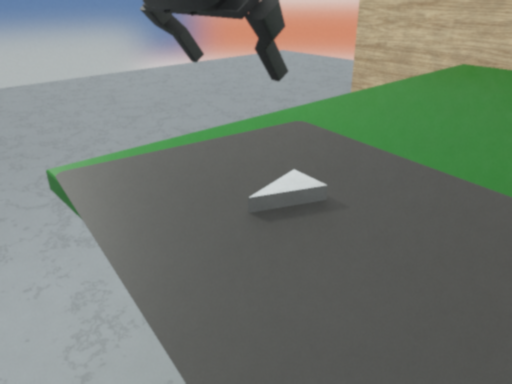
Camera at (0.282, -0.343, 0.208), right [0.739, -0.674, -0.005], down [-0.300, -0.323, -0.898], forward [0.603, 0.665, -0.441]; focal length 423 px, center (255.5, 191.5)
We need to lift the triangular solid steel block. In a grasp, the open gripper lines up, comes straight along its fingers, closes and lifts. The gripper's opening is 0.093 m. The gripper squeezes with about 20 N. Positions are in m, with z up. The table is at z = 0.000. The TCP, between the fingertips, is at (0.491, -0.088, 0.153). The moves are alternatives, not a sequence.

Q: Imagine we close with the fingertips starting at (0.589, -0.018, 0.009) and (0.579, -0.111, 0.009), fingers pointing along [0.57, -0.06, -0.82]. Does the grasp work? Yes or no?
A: Yes

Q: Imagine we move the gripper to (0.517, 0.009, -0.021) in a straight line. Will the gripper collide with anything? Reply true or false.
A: true

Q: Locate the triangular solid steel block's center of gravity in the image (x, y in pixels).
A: (290, 190)
